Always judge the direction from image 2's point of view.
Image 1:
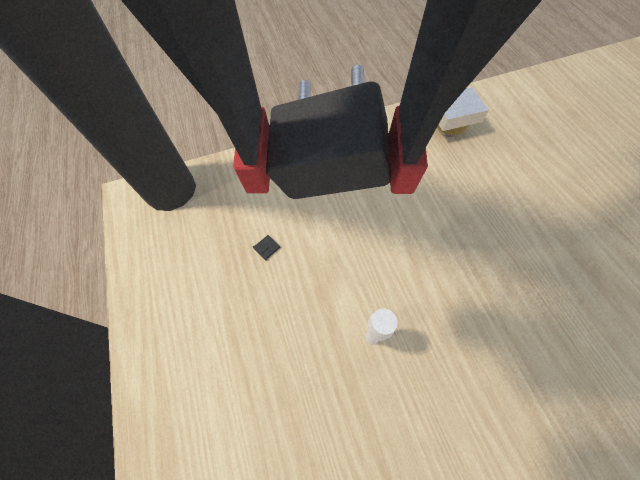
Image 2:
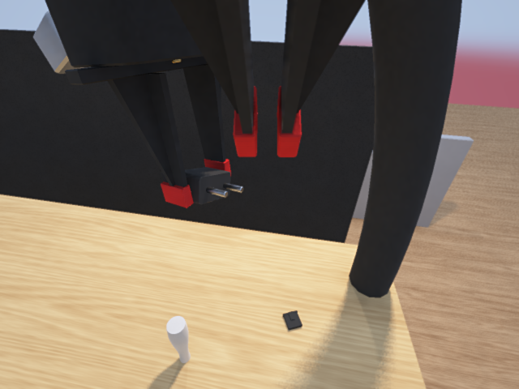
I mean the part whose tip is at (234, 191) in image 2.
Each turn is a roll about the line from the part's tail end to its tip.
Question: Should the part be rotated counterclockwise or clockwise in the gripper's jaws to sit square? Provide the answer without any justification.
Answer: counterclockwise

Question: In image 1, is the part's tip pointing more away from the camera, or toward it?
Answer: away
